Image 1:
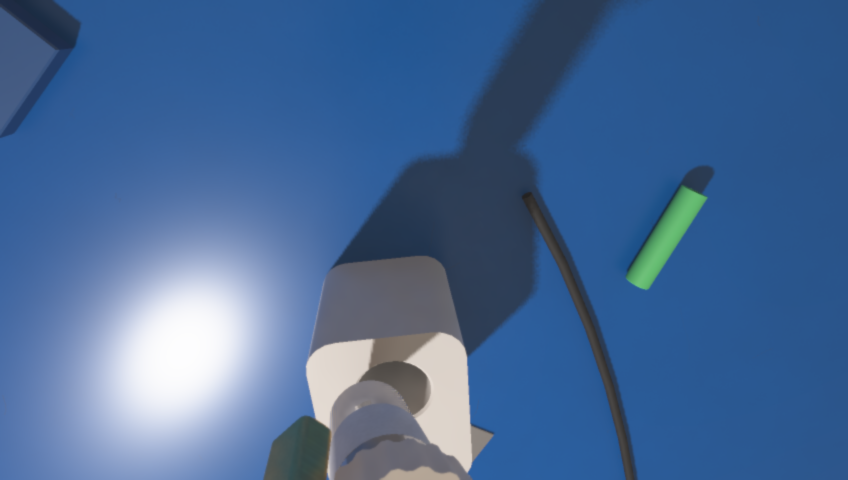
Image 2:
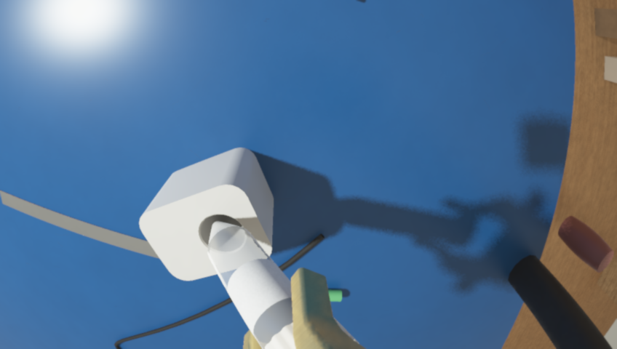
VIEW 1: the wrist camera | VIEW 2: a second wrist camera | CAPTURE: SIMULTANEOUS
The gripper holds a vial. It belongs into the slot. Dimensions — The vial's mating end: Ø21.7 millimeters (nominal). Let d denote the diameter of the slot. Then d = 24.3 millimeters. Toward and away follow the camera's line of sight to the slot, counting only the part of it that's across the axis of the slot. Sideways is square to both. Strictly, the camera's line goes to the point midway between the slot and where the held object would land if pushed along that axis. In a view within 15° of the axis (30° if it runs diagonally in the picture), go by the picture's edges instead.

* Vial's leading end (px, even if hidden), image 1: (363, 402)
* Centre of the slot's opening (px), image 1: (394, 393)
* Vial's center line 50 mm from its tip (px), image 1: (381, 461)
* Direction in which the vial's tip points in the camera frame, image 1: [-0.19, 0.06, 0.98]
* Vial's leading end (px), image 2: (217, 226)
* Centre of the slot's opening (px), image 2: (222, 234)
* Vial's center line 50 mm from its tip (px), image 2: (260, 290)
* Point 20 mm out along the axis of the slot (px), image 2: (215, 259)
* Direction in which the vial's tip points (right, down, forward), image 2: [-0.54, -0.35, 0.76]
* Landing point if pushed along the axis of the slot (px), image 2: (219, 219)
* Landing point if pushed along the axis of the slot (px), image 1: (364, 389)

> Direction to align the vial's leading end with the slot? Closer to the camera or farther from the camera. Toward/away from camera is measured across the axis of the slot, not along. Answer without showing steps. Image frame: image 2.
Farther

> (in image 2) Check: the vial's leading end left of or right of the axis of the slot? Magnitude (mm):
Left, 3.7 mm

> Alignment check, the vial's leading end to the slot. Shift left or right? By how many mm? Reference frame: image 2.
Right, 3.7 mm

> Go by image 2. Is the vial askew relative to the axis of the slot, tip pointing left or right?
Left

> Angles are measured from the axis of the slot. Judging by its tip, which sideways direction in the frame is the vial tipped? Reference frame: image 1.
Left

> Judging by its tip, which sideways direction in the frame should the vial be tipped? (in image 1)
Right

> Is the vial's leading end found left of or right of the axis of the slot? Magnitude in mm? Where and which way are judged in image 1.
Left, 9.5 mm

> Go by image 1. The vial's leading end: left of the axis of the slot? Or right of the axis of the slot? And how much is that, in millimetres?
Left, 9.5 mm

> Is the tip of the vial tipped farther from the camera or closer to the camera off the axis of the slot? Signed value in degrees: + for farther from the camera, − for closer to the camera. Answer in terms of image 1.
28

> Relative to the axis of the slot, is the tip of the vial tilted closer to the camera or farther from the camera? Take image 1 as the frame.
Farther
